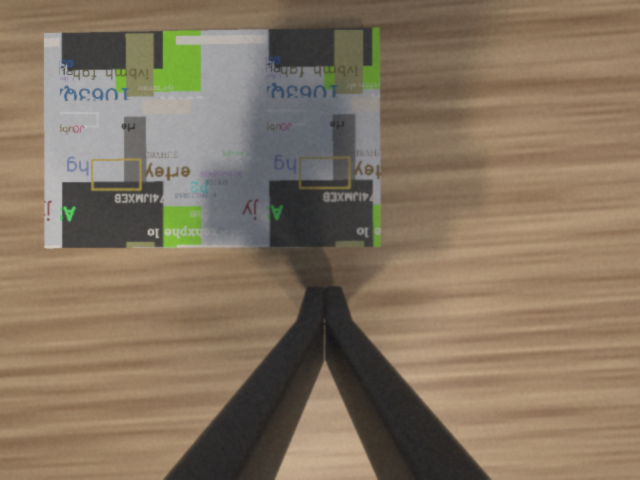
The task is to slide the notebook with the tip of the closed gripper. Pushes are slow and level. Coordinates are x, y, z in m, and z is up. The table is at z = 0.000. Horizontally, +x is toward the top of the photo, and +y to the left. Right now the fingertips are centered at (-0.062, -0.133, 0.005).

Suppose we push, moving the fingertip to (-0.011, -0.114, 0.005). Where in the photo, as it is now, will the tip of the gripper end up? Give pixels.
(275, 181)

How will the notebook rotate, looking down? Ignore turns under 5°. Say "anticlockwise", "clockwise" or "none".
anticlockwise

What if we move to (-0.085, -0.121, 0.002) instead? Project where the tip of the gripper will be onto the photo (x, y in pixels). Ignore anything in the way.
(294, 360)
